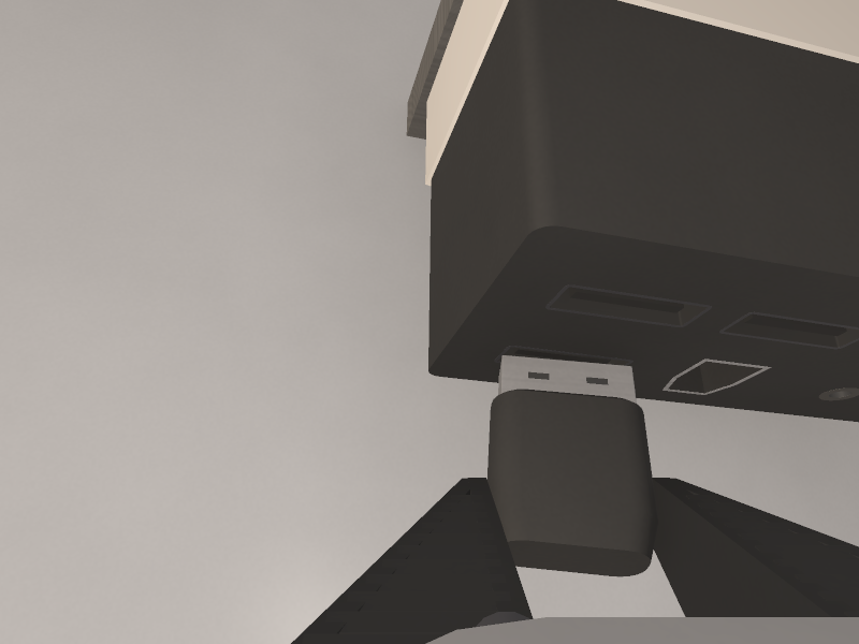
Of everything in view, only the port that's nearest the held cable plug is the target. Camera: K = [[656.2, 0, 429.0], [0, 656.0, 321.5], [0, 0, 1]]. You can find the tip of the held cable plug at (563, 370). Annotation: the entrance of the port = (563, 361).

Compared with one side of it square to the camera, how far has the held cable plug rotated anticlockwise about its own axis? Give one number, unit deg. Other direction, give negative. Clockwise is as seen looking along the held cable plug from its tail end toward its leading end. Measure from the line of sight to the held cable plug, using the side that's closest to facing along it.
-11

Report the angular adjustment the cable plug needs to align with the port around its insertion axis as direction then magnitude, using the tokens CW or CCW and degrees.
CW 15

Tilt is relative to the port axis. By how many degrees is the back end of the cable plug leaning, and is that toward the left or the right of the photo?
2°, toward the left.

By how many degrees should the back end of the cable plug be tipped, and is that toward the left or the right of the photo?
2°, toward the right.

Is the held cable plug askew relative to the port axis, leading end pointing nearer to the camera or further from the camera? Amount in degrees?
16 deg further

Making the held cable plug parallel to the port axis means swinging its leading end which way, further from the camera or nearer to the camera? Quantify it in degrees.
16 deg nearer

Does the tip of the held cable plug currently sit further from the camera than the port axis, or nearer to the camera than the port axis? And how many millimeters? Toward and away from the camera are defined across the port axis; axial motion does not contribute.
0.0 mm

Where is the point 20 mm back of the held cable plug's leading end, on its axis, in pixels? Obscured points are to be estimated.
(567, 467)

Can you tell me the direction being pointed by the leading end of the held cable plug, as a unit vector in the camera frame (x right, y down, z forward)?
[0.10, -0.76, 0.65]

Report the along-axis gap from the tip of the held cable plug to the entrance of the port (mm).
1.9

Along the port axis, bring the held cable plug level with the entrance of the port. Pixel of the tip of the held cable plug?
(562, 361)

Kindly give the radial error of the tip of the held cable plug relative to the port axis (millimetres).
0.1
